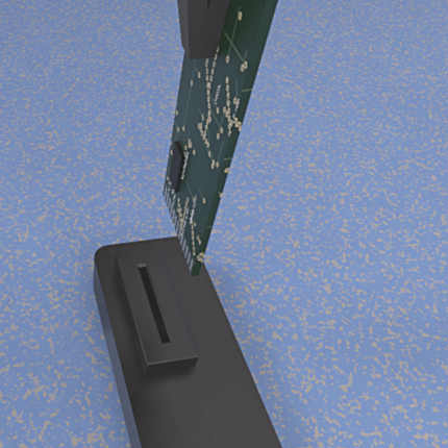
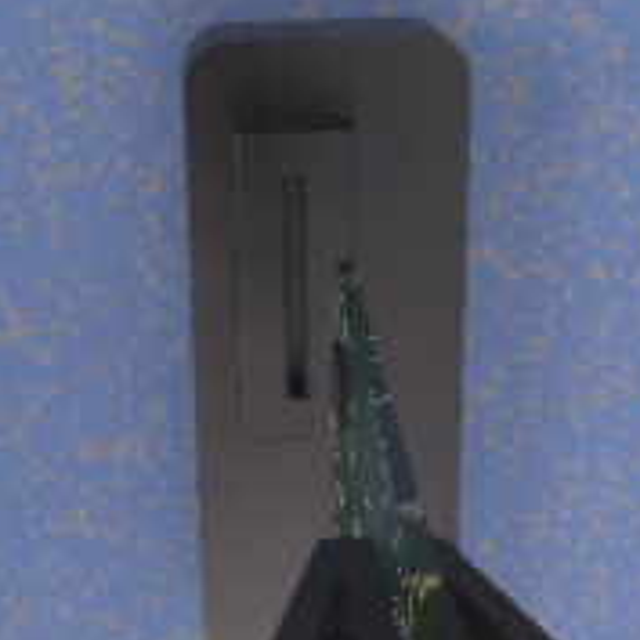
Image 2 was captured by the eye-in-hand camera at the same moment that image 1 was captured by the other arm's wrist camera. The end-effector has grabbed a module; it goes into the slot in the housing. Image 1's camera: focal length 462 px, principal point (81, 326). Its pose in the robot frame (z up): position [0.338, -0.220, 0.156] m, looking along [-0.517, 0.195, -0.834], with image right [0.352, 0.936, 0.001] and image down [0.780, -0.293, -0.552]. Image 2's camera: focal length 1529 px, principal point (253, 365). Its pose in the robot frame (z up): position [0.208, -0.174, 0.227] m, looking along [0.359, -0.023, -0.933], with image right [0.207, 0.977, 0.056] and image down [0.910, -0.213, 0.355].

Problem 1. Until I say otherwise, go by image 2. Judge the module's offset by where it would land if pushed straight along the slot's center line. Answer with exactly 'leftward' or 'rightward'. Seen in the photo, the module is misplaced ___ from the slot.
rightward
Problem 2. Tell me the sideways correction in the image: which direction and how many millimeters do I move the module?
Left, 1.7 mm
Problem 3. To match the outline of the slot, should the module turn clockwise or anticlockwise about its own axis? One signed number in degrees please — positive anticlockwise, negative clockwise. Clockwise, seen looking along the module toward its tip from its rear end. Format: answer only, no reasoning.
2
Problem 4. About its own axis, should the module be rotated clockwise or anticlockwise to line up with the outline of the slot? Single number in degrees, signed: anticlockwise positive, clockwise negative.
2
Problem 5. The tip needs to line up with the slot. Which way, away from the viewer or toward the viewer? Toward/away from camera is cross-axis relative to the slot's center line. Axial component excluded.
Toward
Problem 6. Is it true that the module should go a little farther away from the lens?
No
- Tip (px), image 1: (179, 232)
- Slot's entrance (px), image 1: (154, 301)
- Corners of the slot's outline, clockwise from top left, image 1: (139, 265), (145, 265), (170, 340), (163, 341)
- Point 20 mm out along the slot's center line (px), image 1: (164, 255)
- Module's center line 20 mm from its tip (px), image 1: (193, 163)
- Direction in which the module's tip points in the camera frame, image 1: [0.03, 0.54, 0.84]
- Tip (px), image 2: (339, 383)
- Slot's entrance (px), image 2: (297, 290)
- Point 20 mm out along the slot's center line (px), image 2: (312, 345)
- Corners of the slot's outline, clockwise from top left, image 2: (288, 180), (304, 179), (307, 394), (291, 395)
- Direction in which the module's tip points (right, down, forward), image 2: [-0.03, -0.36, 0.93]
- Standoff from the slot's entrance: 29.0 mm
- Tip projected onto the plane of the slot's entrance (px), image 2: (314, 299)
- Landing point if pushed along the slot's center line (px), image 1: (162, 303)
